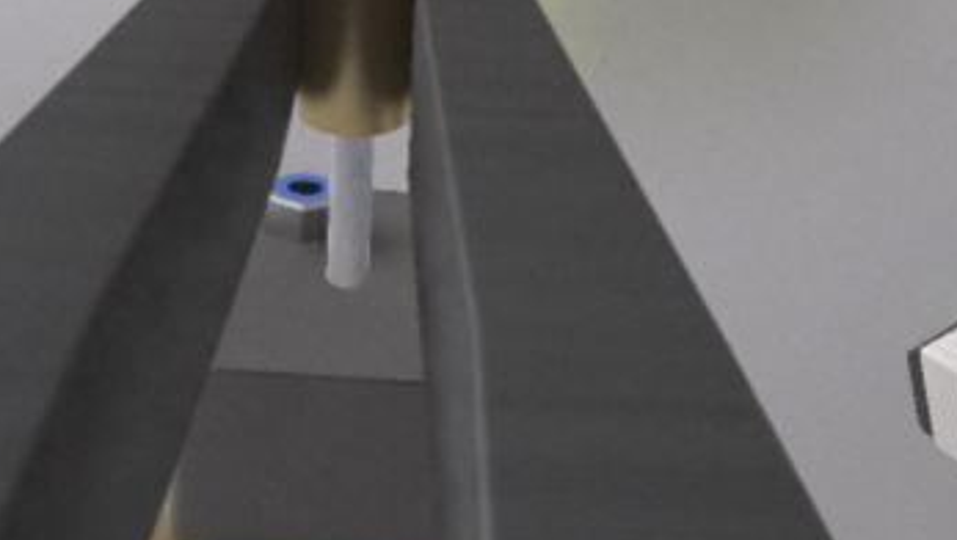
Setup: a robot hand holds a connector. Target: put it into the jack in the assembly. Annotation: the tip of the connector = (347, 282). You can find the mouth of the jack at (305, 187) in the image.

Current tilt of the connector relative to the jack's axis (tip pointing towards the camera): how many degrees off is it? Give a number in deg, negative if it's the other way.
-3

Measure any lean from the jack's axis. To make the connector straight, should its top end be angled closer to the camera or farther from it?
It should be angled farther from the camera.

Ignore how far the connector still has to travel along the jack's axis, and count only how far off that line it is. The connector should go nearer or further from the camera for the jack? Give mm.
Further, 27 mm.
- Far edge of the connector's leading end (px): (347, 274)
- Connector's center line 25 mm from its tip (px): (356, 42)
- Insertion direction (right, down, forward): [-0.08, 0.96, 0.26]
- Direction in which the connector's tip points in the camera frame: [-0.05, 0.95, 0.31]
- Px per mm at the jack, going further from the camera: 3.7
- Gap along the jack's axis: 3 mm
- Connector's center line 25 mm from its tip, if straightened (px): (365, 38)
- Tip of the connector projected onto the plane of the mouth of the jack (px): (345, 308)
